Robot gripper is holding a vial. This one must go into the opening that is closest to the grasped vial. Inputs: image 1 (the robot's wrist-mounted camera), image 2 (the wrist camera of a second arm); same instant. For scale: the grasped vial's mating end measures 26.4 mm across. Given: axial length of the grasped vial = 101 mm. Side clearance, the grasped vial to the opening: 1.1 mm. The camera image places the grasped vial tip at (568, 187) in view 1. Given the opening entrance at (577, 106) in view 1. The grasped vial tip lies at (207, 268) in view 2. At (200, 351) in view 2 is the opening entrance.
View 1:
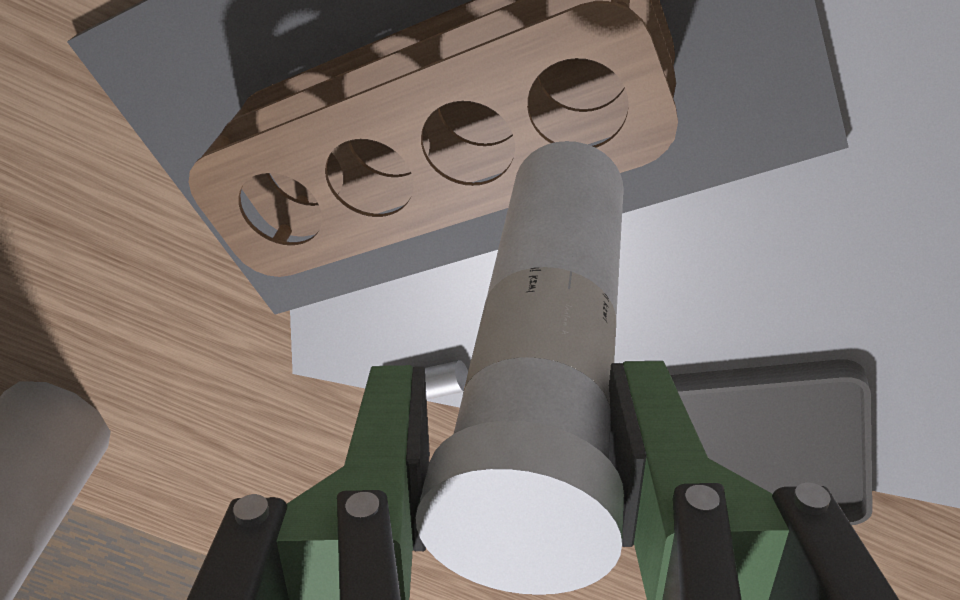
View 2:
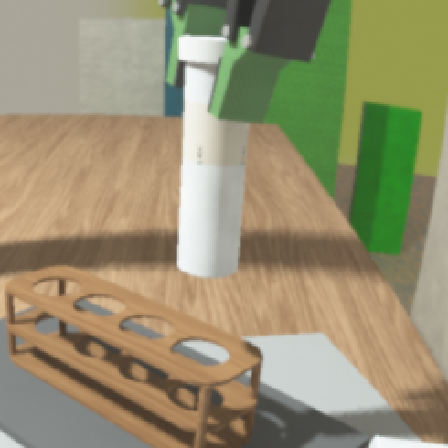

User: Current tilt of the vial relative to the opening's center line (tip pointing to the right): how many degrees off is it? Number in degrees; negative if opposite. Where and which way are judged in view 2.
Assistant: 0

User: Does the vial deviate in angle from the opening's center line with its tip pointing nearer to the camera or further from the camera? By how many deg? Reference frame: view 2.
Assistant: 0 degrees

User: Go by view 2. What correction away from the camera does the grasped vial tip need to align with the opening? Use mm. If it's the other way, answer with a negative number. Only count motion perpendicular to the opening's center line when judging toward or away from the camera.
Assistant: 1
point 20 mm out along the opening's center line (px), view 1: (572, 141)
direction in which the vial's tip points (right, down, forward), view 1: [0.16, -0.63, 0.76]
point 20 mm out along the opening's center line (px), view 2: (203, 312)
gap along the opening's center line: 43 mm
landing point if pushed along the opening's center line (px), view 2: (200, 352)
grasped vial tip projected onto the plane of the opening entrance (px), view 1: (580, 107)
